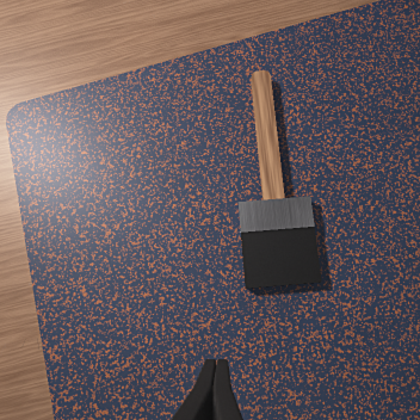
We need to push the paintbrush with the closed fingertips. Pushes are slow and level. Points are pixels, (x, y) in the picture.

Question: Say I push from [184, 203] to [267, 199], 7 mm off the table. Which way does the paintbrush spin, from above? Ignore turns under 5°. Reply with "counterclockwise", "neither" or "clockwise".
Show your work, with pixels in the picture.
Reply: In the picture, it goes mostly right.
The center of mass is at [273, 200].
The push's line passes through the center of mass.
Pushing right, through the center of mass, slides it with almost no turn.
Answer: neither
